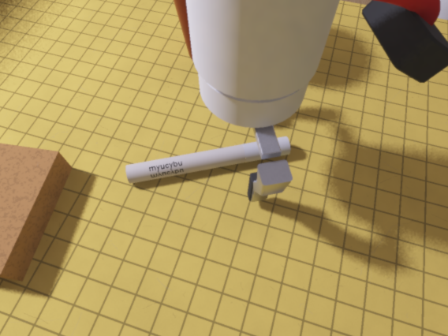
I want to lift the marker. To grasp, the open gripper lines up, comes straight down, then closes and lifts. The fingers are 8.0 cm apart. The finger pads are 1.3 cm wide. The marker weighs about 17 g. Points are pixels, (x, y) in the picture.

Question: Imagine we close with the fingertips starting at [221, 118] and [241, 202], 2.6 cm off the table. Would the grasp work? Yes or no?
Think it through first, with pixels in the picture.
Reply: Way in: clear.
Between the pads: nothing. They close 1.0 cm short of it.
Answer: No
